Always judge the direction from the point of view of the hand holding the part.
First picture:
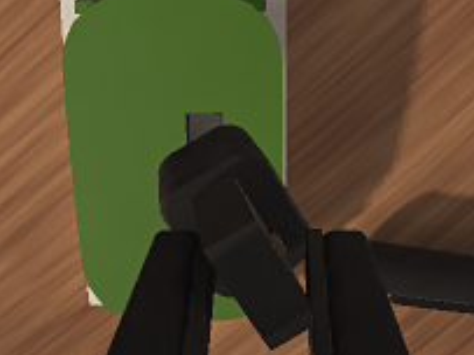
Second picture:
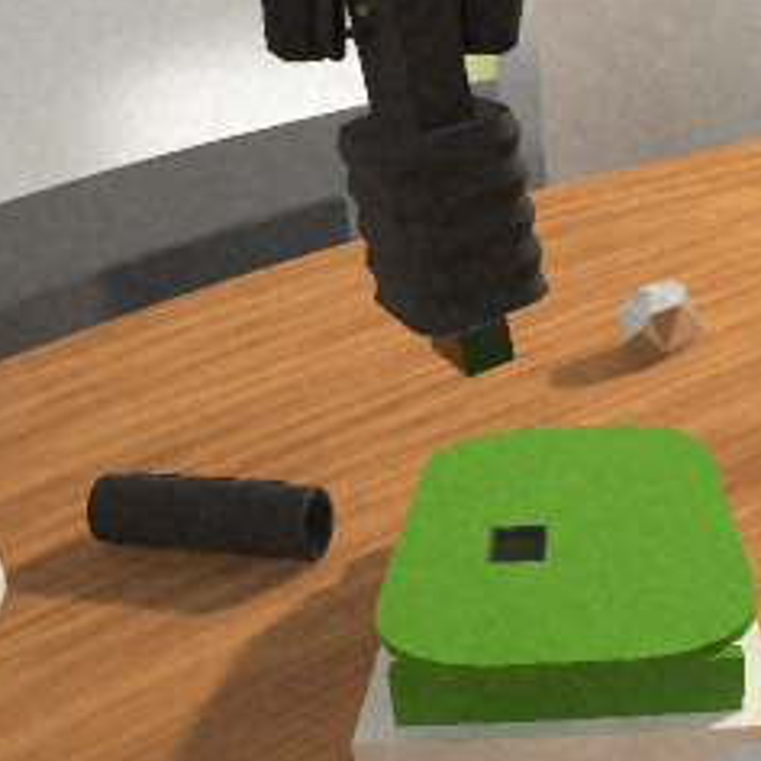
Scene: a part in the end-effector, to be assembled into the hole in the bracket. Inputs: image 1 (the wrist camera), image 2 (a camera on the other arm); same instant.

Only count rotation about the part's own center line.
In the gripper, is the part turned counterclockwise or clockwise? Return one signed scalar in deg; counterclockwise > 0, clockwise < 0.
+30
